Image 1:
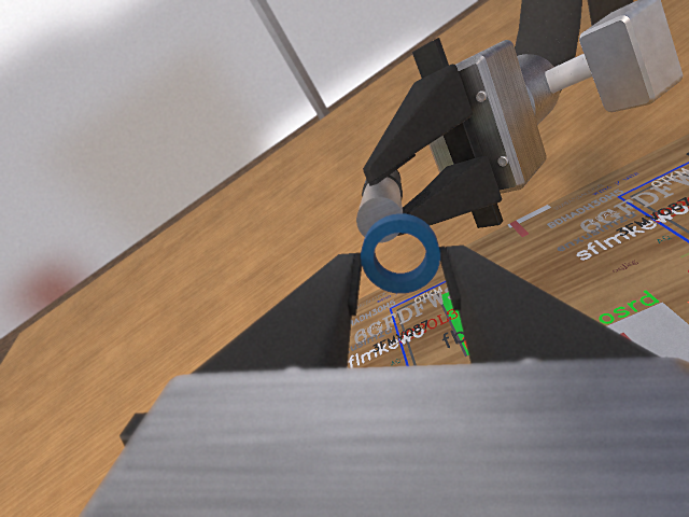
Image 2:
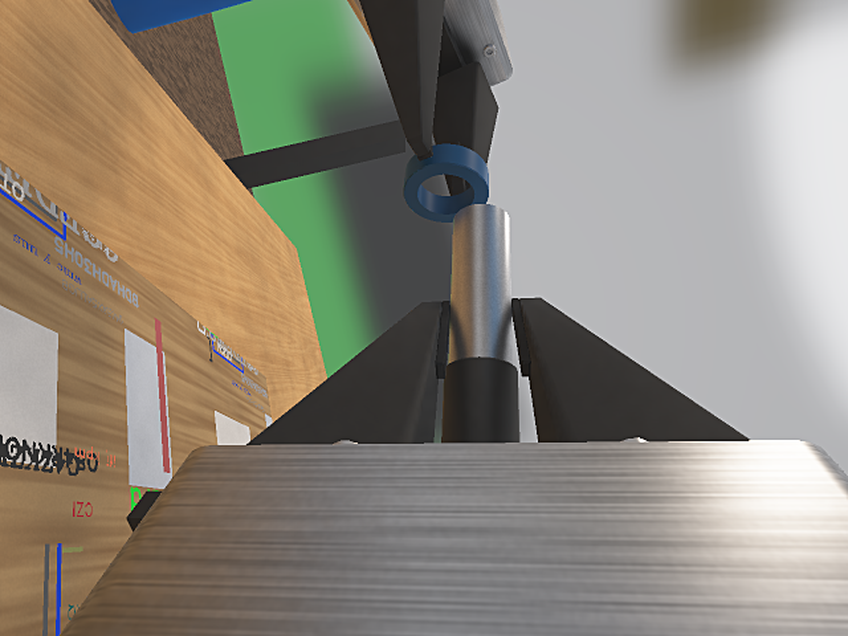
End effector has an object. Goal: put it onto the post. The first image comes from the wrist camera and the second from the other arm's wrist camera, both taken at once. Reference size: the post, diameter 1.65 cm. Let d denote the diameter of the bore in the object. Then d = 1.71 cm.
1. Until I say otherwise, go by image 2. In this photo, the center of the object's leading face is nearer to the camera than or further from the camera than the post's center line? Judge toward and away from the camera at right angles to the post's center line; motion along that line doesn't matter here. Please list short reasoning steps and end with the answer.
Image 2: leading end at (445, 195), post at (481, 221)
Image 1: leading end at (400, 250), post at (379, 220)
Let g be the gap along the axis, d the offset away from image 2's camera, and s the offset to the right in image 2
s ≈ -10.6 mm
In image 2 it looks 7.9 mm out along the axis: 0.8 g - 0.6 d - 0.03 s = 7.9
In image 1 it looks 7.8 mm across the axis (right is positive): -0.85 d - 0.53 s = 7.8
Solving: g = 7.6 mm, d = -2.6 mm
So: Nearer

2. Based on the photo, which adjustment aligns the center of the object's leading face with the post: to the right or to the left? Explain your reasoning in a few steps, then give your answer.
Leading end at (445, 195), post at (481, 221)
Gap along the axis ≈ 7.6 mm
Pushed straight on, it lands at (445, 216)
Its miss has a component of 36.3 px to the left
Scale that way ≈ 3.41 px/mm
Offset = 36.3 / 3.41 = 10.6 mm
So: Right

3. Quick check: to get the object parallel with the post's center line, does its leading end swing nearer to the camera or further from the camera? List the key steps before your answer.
Leading end at (445, 195)
10 mm back along its center line: (446, 170)
If it were straight, that would be at (447, 169)
The difference has a component of 1.0 px further from the camera
At about 2.29 px/mm, that's 1.0 / 2.29 = 0.4 mm
Its back end leans asin(0.4 / 10) = 2° that way, so its leading end points nearer to the camera
So: Further

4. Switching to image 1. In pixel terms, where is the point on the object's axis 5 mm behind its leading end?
(400, 255)

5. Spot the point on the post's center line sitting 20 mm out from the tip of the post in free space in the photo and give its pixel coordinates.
(378, 237)

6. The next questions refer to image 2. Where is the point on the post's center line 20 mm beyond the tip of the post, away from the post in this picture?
(481, 169)

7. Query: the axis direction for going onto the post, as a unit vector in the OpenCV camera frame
[-0.05, 0.90, -0.43]

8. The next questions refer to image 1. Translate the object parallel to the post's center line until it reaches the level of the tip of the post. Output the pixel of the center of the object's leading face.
(399, 243)
